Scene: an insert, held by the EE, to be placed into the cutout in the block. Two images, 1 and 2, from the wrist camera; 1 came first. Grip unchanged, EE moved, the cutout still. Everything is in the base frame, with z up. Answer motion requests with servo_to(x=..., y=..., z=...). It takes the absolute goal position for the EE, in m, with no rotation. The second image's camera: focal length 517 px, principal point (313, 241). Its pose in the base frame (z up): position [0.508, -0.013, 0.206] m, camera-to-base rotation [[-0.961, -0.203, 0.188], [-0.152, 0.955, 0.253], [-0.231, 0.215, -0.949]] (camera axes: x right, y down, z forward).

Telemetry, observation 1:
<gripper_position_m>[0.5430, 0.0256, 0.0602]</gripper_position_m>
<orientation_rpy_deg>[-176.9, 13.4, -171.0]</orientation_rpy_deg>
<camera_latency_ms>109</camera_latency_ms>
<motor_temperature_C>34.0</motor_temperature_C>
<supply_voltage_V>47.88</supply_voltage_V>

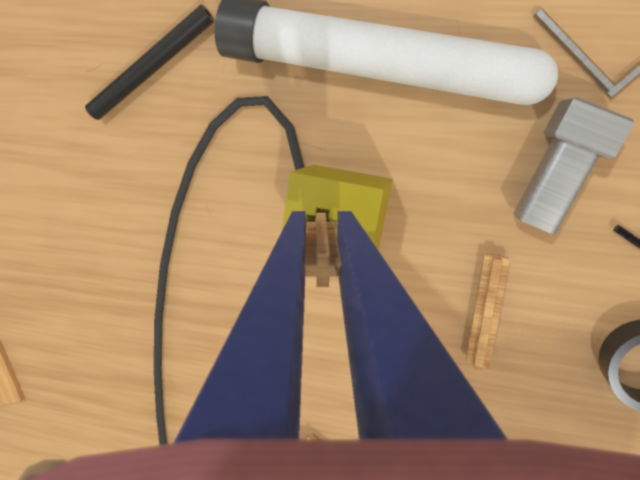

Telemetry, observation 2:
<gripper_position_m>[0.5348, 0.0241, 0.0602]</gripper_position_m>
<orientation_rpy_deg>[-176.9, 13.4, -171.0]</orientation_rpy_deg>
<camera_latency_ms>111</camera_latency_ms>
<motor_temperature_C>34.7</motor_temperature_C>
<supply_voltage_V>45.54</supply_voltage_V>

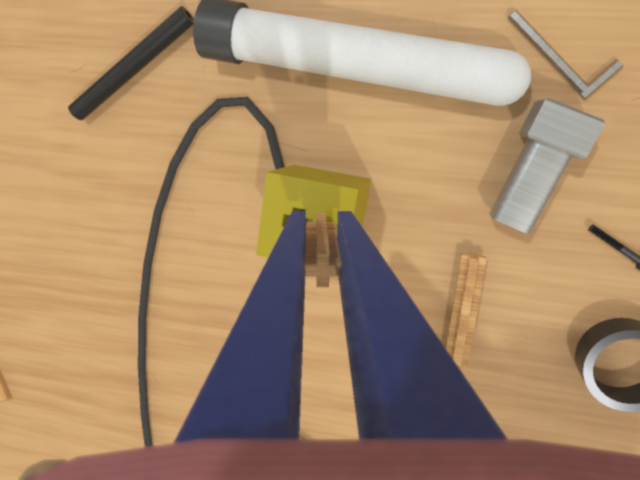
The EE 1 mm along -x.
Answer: servo_to(x=0.5338, y=0.0241, z=0.0602)

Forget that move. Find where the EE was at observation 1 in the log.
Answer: [0.5430, 0.0256, 0.0602]

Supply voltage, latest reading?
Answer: 45.54 V
